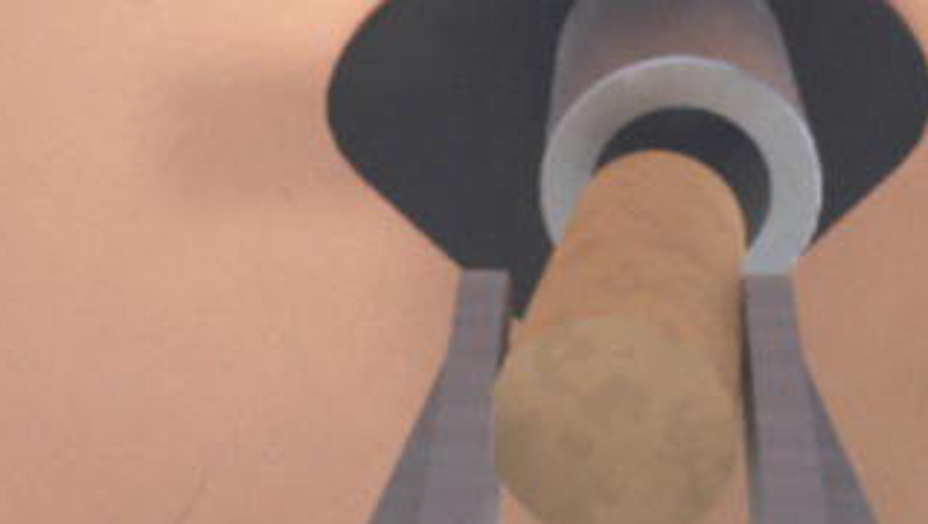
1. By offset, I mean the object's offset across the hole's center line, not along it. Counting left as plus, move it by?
-2.5 mm
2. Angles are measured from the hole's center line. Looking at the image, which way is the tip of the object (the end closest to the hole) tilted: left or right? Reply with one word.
right
